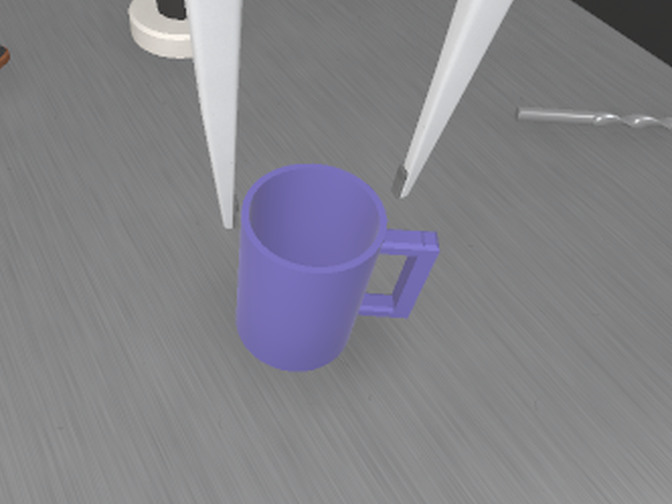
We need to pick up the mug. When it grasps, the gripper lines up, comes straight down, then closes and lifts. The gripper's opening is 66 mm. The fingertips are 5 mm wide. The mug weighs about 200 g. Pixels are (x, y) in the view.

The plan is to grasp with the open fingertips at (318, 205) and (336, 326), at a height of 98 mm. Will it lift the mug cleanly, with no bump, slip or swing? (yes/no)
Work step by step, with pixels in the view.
Way in: clear.
Between the pads: nothing. They close 2 mm short of it.
Answer: no
